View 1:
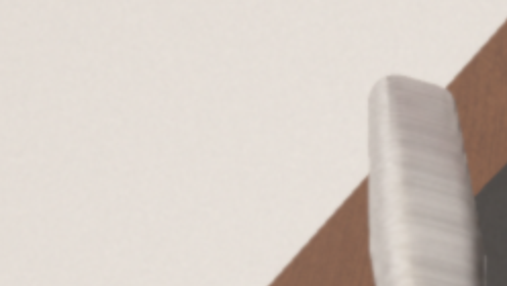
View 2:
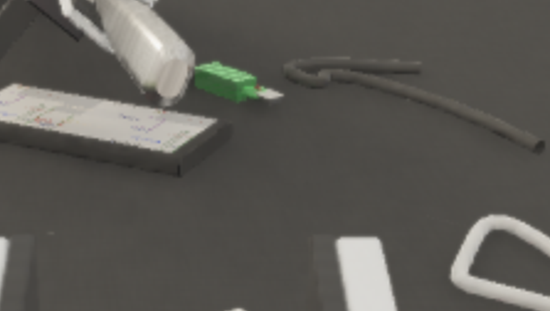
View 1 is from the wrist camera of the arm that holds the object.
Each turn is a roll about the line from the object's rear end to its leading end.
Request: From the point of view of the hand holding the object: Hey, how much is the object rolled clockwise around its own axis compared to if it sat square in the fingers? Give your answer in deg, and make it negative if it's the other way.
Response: +18
